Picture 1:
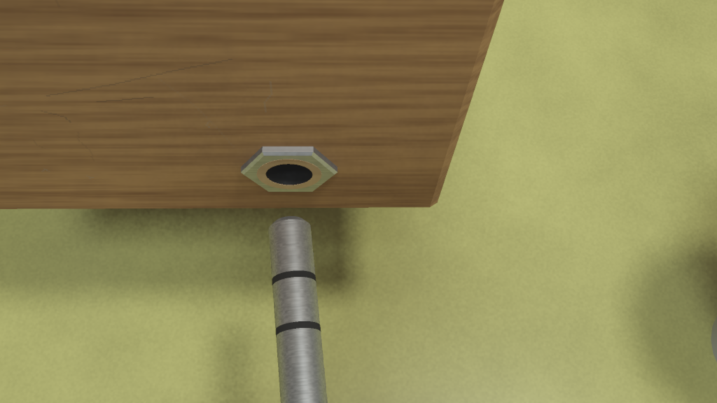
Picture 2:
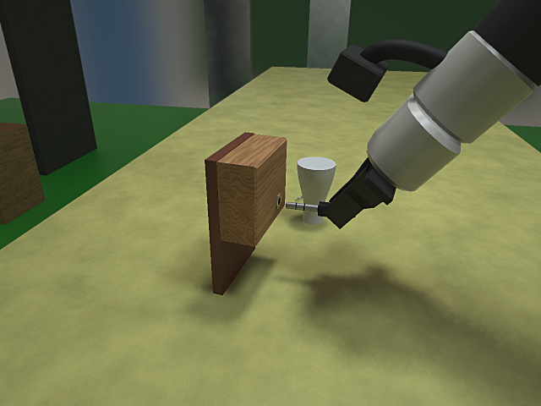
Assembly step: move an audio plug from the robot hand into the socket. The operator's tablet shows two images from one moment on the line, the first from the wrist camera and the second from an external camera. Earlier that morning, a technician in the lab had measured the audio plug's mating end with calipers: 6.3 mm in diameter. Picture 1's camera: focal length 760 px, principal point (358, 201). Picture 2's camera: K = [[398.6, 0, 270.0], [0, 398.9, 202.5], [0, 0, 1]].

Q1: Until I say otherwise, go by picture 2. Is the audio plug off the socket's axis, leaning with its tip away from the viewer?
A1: no

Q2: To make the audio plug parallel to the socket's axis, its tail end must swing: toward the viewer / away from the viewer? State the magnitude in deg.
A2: toward, 4°

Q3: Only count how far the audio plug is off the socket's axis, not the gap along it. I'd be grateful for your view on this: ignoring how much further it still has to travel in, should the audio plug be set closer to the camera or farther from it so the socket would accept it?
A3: closer

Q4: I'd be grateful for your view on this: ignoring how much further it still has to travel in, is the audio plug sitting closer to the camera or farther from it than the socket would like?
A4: farther

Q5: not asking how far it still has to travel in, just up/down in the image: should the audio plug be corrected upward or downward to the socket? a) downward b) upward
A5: b

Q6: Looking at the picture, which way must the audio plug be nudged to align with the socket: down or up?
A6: Up
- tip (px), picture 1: (289, 222)
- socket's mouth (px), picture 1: (289, 174)
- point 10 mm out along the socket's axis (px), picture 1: (288, 235)
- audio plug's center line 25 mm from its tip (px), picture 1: (302, 387)
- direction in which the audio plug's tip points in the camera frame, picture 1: [-0.12, -0.90, 0.43]
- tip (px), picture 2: (286, 205)
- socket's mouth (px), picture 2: (279, 201)
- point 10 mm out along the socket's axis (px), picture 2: (289, 202)
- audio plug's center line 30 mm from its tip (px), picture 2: (318, 208)
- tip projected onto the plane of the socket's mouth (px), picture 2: (279, 204)
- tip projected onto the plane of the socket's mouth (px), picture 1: (289, 182)

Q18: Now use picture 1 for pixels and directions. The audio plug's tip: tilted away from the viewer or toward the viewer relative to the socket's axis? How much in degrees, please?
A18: away, 1°
